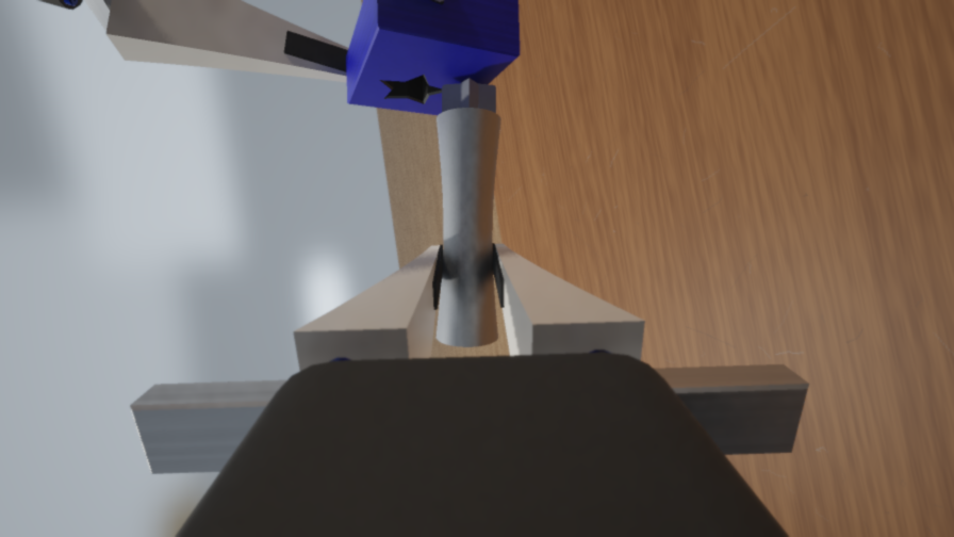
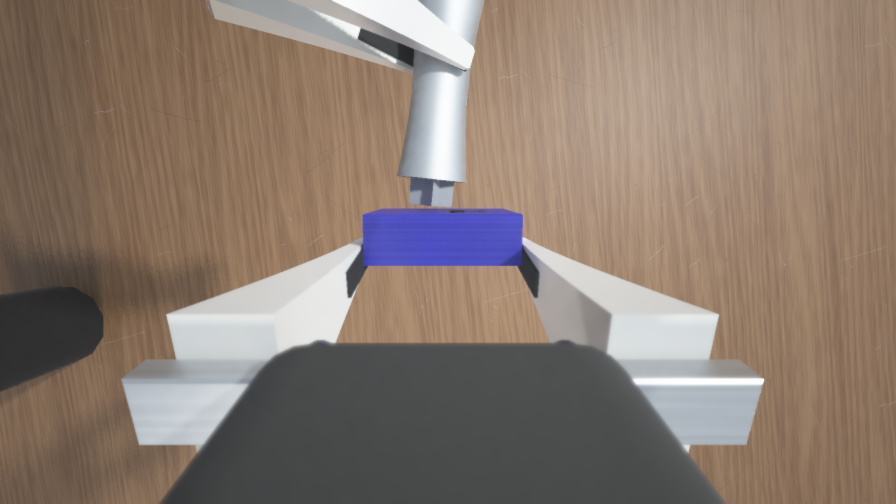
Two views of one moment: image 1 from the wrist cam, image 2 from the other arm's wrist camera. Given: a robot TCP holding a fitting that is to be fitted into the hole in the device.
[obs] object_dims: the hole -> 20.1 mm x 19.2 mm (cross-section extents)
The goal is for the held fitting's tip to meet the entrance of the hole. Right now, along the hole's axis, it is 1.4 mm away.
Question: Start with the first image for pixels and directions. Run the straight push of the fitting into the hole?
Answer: Not yet. Tilt the fitting's tail end 5.2° towards the camera, pivoting on its tip. Turn it 23.6° clockwise, as seen from its tail end. Shift the fitting 17.4 mm left and 5.3 mm away from the camera. Then guide it straight in.
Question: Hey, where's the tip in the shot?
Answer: (469, 87)
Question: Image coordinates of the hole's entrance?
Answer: (412, 90)
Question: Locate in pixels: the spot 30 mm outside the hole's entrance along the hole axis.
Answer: (415, 186)
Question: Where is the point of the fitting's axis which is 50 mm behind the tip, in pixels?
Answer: (467, 253)
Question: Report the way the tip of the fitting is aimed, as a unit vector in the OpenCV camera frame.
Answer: [0.01, -1.00, -0.08]
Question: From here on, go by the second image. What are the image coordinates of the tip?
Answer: (429, 205)
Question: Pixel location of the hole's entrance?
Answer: (460, 211)
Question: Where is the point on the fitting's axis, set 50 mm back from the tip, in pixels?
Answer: (442, 66)
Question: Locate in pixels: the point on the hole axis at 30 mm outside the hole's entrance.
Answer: (461, 120)
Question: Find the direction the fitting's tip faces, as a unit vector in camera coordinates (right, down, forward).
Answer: [-0.10, 0.98, 0.14]
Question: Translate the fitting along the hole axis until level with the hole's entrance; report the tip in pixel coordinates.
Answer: (429, 209)
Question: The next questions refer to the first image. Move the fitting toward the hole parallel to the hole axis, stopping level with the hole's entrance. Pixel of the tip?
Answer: (469, 82)
